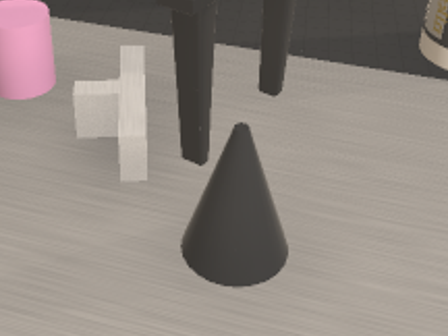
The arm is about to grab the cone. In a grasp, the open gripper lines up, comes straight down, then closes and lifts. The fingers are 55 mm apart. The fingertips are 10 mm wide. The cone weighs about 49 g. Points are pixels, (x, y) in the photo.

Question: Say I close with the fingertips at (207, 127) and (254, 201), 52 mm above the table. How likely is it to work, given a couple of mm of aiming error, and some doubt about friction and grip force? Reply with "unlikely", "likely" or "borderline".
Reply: borderline
